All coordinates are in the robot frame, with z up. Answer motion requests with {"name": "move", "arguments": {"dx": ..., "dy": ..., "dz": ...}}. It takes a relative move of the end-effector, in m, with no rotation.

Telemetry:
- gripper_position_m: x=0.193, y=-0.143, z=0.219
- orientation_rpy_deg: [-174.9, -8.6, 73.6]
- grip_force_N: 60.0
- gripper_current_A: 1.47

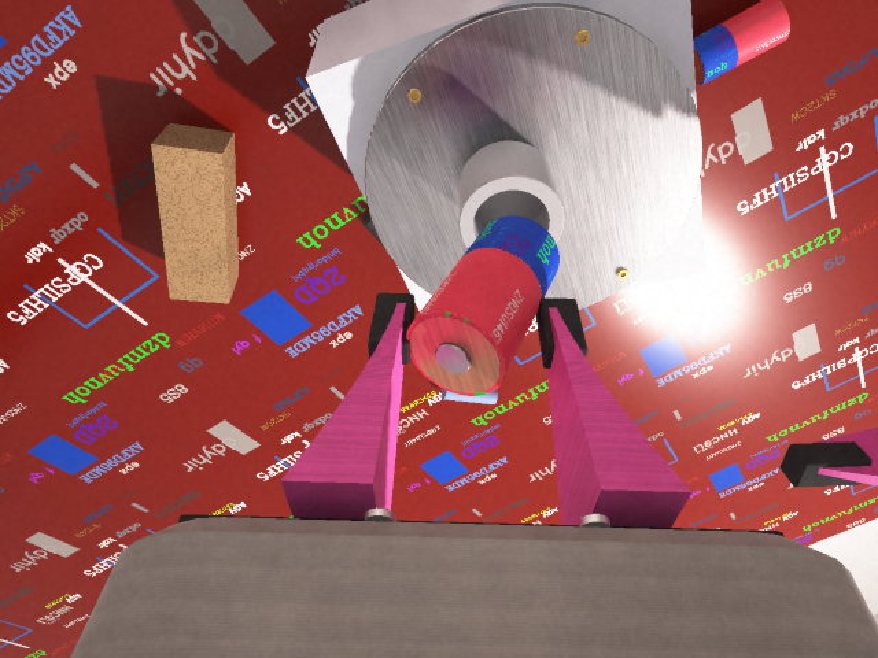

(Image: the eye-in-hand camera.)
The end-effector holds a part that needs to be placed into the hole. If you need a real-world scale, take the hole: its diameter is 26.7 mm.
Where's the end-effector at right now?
x=0.193, y=-0.143, z=0.219
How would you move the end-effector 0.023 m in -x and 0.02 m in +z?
{"name": "move", "arguments": {"dx": -0.023, "dy": 0.000, "dz": 0.020}}
